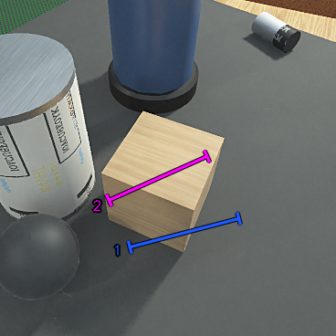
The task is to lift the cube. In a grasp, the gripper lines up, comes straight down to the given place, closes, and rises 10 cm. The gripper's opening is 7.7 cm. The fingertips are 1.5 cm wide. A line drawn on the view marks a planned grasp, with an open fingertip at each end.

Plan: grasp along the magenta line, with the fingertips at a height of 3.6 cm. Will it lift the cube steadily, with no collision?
No
